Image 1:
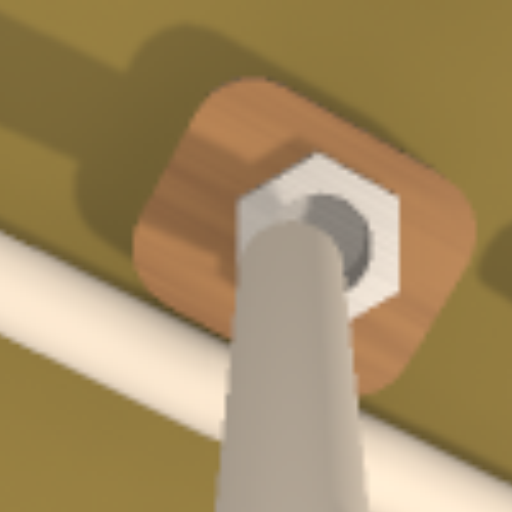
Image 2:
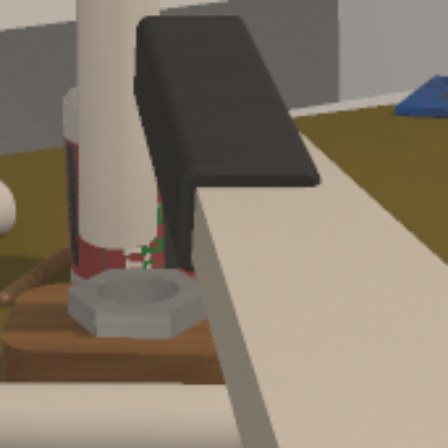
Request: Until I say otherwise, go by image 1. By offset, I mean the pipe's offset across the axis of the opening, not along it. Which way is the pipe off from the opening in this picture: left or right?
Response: left
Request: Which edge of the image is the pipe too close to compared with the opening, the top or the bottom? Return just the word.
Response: bottom
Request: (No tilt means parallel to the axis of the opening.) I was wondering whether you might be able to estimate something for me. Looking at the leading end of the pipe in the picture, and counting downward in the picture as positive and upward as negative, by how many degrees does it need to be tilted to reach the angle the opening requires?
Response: +9°
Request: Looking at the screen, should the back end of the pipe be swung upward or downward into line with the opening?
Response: upward
